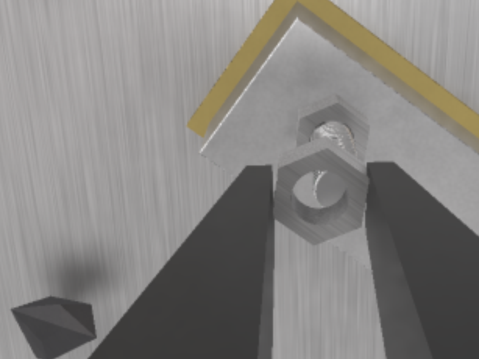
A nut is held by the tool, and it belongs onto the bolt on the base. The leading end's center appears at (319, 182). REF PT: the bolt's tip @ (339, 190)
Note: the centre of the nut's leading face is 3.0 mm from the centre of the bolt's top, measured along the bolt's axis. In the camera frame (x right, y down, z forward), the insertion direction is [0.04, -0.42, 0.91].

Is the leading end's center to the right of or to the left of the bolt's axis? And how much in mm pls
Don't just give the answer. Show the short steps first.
Leading end at (319, 182), bolt at (339, 190)
Gap along the axis ≈ 3.0 mm
Pushed straight on, it lands at (318, 175)
Its miss has a component of 18.7 px to the left
Scale that way ≈ 6.55 px/mm
Offset = 18.7 / 6.55 = 2.9 mm
Answer: Left, 2.9 mm
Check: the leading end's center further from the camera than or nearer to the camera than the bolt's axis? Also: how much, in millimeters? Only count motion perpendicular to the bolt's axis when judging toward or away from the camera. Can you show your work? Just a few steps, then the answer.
Leading end at (319, 182), bolt at (339, 190)
Gap along the axis ≈ 3.0 mm
Pushed straight on, it lands at (318, 175)
Its miss has a component of 17.5 px nearer to the camera
Scale that way ≈ 6.07 px/mm
Offset = 17.5 / 6.07 = 2.9 mm
Answer: Nearer, 2.9 mm
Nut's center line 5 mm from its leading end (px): (319, 193)
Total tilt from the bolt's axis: 2°
